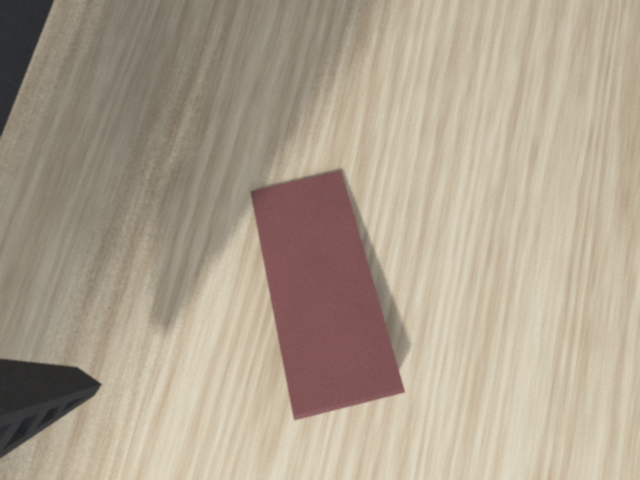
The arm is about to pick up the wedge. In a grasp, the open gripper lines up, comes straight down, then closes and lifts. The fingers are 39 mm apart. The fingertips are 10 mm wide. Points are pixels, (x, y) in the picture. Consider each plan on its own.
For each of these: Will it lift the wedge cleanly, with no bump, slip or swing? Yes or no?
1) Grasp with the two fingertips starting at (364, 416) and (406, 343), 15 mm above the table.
No
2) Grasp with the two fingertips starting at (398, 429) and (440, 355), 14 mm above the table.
No
